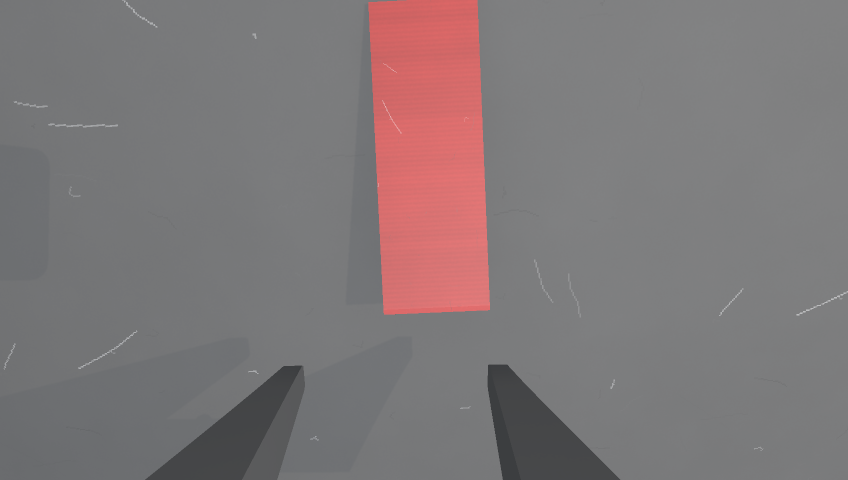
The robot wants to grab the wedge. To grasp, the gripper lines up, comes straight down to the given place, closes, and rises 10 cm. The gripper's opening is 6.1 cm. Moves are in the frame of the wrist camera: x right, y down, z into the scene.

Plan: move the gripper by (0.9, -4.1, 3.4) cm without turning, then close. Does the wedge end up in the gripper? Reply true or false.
true
